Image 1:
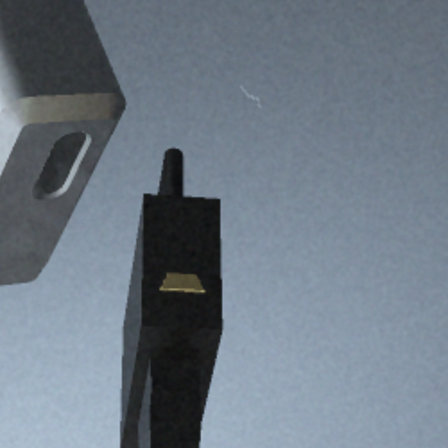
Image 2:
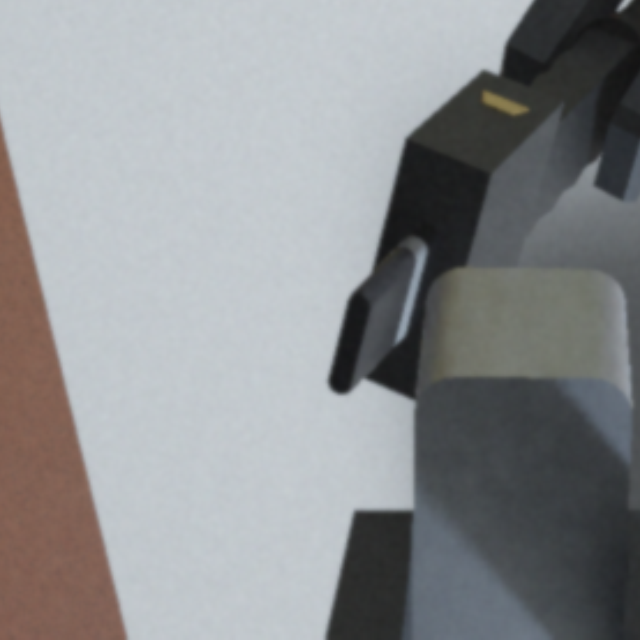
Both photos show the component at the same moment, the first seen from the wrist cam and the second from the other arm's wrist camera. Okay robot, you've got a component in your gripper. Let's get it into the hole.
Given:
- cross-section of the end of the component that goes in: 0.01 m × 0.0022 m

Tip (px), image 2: (348, 345)
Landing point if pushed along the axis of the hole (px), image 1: (161, 155)
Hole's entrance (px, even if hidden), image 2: (505, 372)
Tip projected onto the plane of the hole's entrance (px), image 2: (345, 363)
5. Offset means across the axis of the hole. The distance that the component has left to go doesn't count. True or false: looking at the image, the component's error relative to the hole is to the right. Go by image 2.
False
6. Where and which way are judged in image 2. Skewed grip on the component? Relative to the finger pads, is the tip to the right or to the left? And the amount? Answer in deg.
0 degrees
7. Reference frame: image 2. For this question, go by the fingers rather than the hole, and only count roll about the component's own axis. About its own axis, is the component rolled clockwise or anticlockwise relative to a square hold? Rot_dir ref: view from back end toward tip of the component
Clockwise
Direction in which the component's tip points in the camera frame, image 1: [-0.06, -0.73, 0.69]
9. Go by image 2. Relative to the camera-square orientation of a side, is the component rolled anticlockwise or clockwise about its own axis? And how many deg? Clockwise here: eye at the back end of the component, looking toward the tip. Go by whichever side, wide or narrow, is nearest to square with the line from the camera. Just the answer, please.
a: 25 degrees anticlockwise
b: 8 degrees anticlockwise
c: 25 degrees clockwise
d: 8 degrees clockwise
c
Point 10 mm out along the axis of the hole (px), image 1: (89, 239)
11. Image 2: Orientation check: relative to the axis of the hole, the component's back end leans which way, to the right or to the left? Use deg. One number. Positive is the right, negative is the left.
21
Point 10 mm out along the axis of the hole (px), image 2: (508, 310)
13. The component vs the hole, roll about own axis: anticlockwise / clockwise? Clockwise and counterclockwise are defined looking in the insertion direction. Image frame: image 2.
Anticlockwise
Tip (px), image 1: (169, 175)
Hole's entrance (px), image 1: (61, 166)
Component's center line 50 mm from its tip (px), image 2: (573, 114)
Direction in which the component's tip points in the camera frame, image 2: [-0.29, 0.30, -0.91]
